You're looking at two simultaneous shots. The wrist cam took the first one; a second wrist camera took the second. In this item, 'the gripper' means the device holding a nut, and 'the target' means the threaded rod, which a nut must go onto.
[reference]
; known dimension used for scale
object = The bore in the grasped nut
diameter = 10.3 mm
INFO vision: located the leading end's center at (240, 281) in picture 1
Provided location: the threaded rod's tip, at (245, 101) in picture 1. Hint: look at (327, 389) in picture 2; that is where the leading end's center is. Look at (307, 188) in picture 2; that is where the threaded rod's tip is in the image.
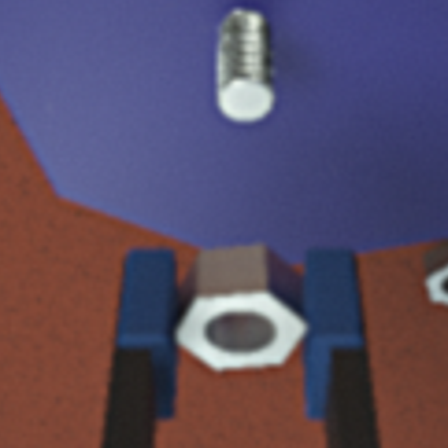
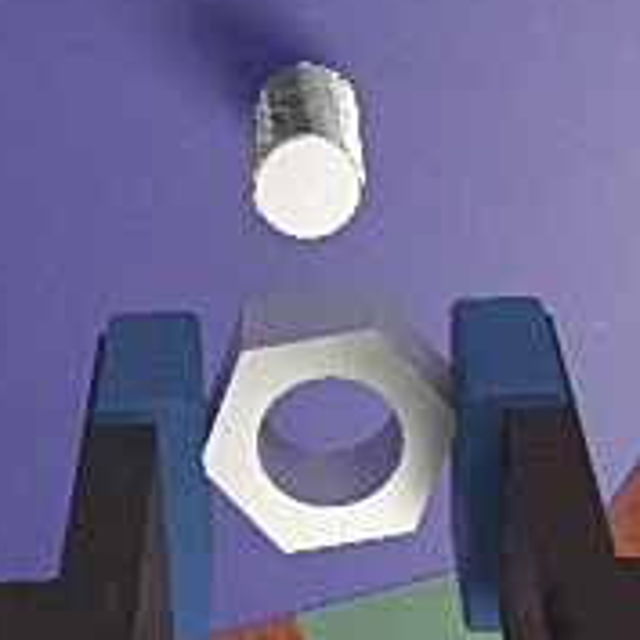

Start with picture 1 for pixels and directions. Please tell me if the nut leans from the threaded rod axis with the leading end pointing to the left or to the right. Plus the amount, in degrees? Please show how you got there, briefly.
Leading end at (240, 281)
10 mm back along its center line: (240, 342)
If it were straight, that would be at (240, 342)
The difference has a component of 0.0 px to the right
At about 7.38 px/mm, that's 0.0 / 7.38 = 0.0 mm
Its rear end leans asin(0.0 / 10) = 0° that way
Final answer: 0 deg
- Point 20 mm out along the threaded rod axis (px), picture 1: (246, 185)
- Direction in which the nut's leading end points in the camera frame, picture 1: [0.00, -0.59, 0.81]
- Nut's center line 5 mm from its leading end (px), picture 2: (328, 420)
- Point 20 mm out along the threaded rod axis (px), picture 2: (310, 278)
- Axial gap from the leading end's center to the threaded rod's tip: 39.0 mm
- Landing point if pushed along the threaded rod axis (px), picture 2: (318, 194)
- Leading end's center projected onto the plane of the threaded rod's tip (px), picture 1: (240, 99)
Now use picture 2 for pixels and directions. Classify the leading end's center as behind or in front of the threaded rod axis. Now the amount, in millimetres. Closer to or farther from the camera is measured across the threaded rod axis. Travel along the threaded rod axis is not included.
0.5 mm behind
